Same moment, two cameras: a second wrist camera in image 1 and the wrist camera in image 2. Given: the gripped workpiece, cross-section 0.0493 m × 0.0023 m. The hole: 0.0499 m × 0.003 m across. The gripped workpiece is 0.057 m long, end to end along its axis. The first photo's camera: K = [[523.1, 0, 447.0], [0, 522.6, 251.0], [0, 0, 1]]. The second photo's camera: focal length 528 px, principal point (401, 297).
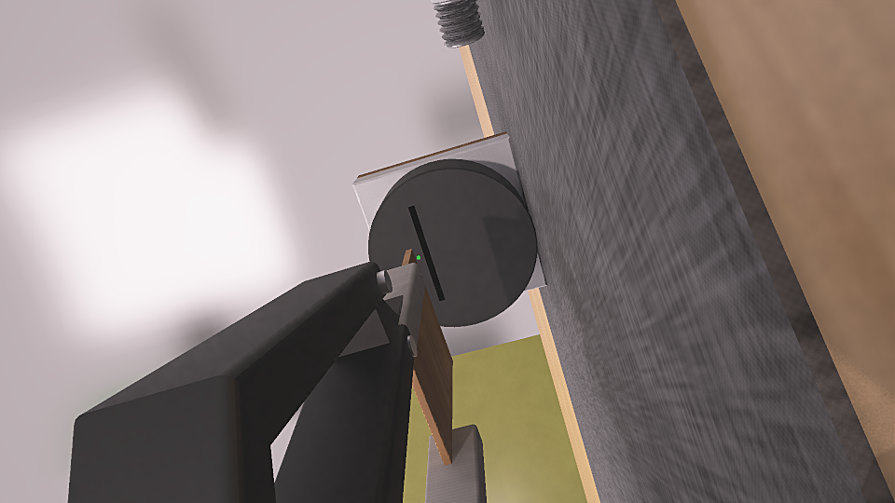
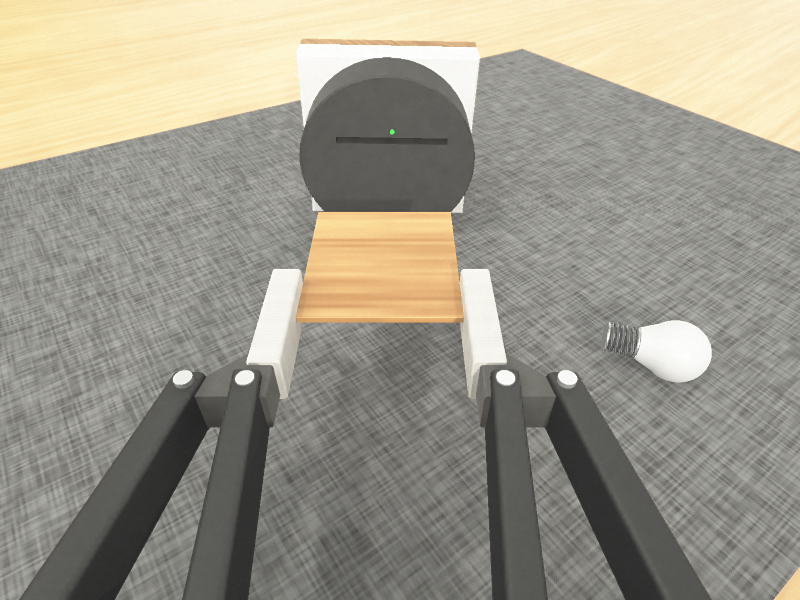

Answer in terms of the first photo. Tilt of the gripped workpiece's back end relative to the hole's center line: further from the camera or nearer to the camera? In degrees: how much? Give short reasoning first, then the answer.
If it were straight, the gripped workpiece would be seen about 26° from end-on
It's seen about 26° from end-on
Its back end leans 26 - 26 = 0°
Answer: 0°
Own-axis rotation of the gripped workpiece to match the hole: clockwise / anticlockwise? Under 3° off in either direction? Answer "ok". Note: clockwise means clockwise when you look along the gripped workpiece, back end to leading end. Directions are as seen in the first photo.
ok
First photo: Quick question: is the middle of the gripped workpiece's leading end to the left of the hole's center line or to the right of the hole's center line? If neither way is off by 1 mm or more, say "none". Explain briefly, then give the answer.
Leading end at (430, 307), hole at (427, 254)
Gap along the axis ≈ 54.7 mm
Pushed straight in, it lands at (435, 257)
Its miss has a component of 8.8 px to the right
Scale that way ≈ 2.09 px/mm
Offset = 8.8 / 2.09 = 4.2 mm
Answer: Right
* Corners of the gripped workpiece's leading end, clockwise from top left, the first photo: (405, 250), (411, 248), (452, 360), (447, 361)
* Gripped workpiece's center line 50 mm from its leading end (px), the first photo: (422, 383)
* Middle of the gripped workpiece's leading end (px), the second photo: (384, 214)
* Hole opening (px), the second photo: (392, 140)
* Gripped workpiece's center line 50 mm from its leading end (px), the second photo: (380, 304)
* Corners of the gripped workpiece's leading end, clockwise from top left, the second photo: (318, 211), (450, 211), (450, 217), (319, 217)
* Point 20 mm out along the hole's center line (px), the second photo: (391, 162)
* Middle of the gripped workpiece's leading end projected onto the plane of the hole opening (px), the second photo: (386, 148)
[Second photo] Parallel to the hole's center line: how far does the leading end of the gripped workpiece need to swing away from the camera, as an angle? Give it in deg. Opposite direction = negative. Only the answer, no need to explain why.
0
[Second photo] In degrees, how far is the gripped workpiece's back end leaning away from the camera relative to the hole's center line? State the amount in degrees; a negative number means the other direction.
0
